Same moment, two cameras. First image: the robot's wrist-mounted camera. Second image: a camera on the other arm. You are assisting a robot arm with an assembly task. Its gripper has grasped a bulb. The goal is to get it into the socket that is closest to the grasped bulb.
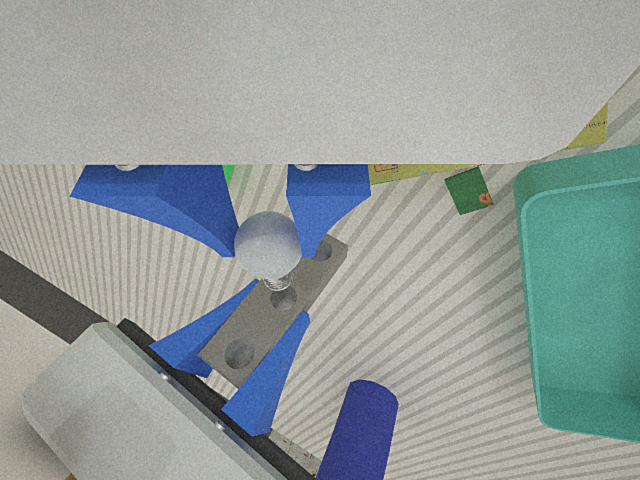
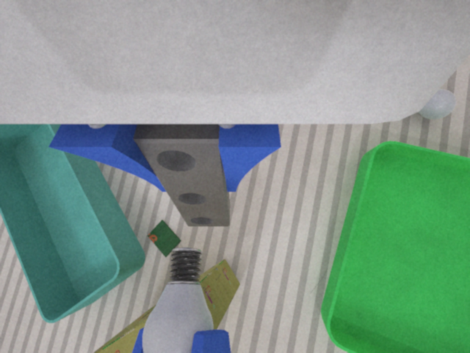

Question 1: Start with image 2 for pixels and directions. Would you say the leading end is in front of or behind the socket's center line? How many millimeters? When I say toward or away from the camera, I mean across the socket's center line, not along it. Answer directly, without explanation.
0.0 mm
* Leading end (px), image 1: (278, 277)
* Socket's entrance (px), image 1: (283, 297)
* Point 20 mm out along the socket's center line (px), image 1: (279, 282)
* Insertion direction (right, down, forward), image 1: [-0.01, 0.53, 0.85]
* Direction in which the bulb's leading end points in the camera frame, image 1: [-0.01, 0.54, 0.84]
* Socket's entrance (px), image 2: (192, 199)
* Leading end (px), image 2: (187, 250)
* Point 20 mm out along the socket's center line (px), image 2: (188, 239)
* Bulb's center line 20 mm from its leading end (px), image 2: (182, 301)
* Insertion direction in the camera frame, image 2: [0.00, -0.87, 0.50]
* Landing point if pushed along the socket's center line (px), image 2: (192, 199)
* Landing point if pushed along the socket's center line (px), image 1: (283, 297)
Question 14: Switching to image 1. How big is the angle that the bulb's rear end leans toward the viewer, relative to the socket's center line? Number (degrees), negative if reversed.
-0.4
